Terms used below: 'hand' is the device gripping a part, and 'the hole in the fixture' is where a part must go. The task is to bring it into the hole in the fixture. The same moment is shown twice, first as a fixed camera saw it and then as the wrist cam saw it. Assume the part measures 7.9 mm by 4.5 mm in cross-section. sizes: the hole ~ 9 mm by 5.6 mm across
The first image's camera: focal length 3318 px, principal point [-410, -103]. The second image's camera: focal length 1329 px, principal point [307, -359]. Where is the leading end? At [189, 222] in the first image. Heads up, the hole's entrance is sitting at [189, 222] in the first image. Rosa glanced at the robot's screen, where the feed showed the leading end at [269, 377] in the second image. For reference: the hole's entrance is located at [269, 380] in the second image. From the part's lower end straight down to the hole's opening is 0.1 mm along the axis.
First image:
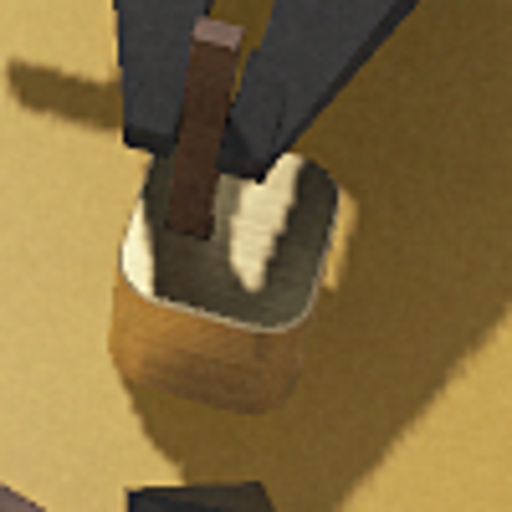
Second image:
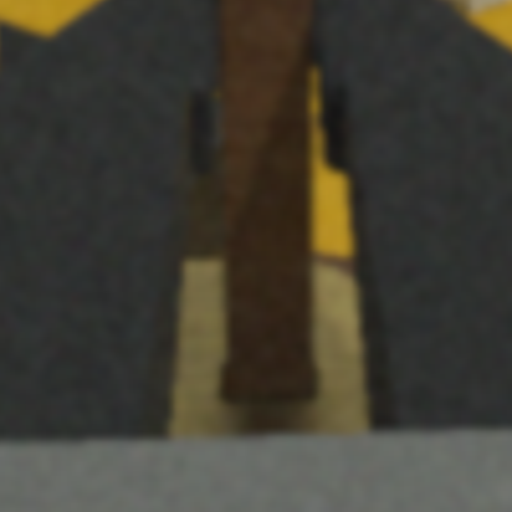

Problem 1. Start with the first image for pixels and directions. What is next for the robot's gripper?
It's lined up and straight, so push it straight in.
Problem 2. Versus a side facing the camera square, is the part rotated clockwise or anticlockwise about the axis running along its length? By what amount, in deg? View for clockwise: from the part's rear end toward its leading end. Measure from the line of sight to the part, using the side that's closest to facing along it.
Unclear from this view: somewhere between 19° clockwise and 14° anticlockwise. I'd look again from closer, or from another side.
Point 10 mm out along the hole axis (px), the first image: [194, 194]
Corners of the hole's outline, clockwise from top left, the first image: [170, 203], [217, 216], [209, 241], [162, 227]
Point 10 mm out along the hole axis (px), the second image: [268, 278]
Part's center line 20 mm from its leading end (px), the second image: [267, 172]
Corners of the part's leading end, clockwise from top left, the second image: [226, 361], [312, 359], [314, 394], [225, 397]
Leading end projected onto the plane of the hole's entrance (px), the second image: [269, 379]
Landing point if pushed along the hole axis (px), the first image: [189, 222]
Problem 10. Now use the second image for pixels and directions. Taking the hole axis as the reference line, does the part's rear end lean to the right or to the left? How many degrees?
0°
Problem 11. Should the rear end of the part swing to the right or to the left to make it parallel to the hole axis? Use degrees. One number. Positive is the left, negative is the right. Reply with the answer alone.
0
